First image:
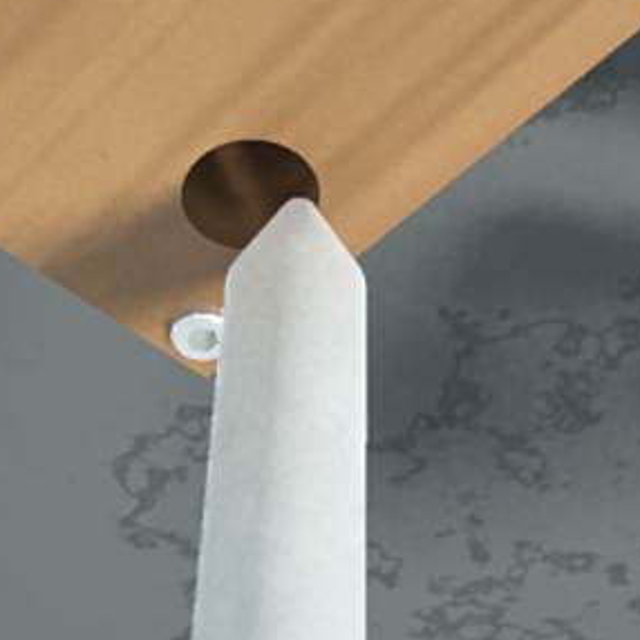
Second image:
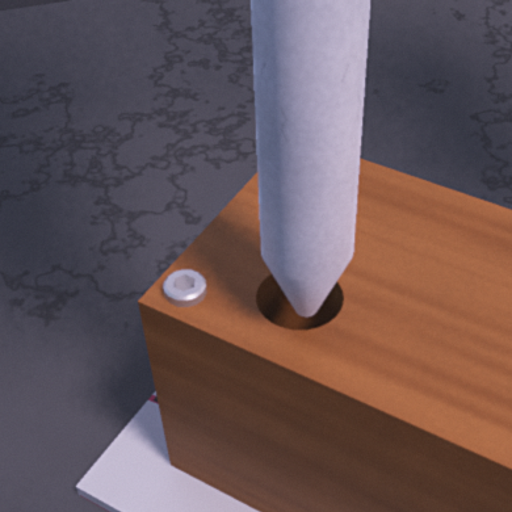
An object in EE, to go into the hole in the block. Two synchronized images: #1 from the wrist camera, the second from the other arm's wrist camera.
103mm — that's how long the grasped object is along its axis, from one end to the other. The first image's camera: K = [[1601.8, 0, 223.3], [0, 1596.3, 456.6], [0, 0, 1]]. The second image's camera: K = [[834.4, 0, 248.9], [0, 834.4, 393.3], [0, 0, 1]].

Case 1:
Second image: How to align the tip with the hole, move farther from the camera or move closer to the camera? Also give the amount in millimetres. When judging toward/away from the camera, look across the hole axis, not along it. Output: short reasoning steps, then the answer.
The second image: tip at (306, 309), hole at (299, 297)
The first image: tip at (299, 211), hole at (250, 196)
Let g be the gap along the axis, d the offset away from the second image's camera, and s the offset to the right in the second image
s ≈ 1.1 mm
In the second image it looks -1.8 mm out along the axis: 0.69 g + 0.72 d = -1.8
In the first image it looks 4.8 mm across the axis (right is positive): -0.96 d + 0.26 s = 4.8
Solving: g = 2.3 mm, d = -4.7 mm
Answer: Farther, 4.7 mm
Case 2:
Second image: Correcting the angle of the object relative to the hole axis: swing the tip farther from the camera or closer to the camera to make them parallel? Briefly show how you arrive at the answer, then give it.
If it were straight, the object would be seen about 43° from end-on
It's seen about 46° from end-on
Its tail end leans 46 - 43 = 3° farther from the camera, so its tip points closer to the camera
Answer: Farther
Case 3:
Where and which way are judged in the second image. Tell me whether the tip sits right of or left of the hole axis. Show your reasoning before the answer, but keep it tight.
Tip at (306, 309), hole at (299, 297)
Gap along the axis ≈ 2.3 mm
Pushed straight in, it lands at (305, 319)
Its miss has a component of 6.8 px right
Scale that way ≈ 6.37 px/mm
Offset = 6.8 / 6.37 = 1.1 mm
Answer: Right
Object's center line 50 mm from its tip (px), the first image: (279, 611)
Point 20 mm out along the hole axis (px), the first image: (252, 331)
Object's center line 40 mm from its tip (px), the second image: (309, 60)
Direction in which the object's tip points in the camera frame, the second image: [0.04, 0.65, 0.76]
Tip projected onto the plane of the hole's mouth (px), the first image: (298, 197)
